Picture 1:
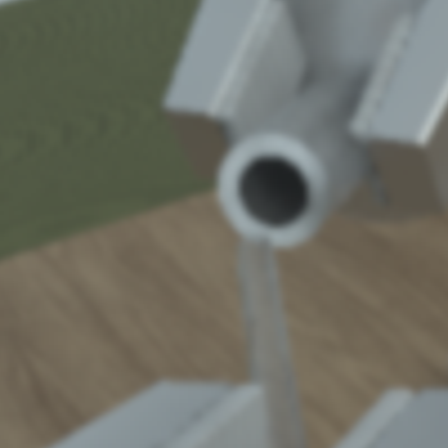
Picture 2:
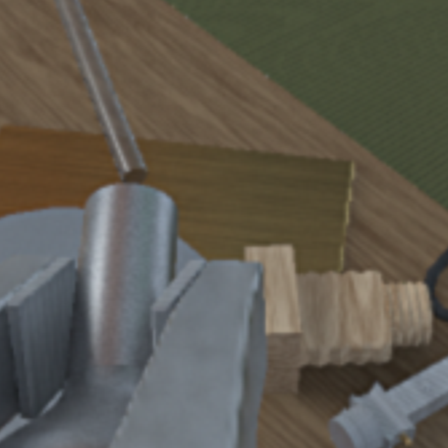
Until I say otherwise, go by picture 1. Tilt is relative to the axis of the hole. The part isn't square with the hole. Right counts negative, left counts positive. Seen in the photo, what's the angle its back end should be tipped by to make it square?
21.5°

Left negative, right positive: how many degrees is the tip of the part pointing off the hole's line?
-21.5°

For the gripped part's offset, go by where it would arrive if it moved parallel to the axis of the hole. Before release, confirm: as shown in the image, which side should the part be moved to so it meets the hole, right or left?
Left

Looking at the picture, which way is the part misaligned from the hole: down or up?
Down
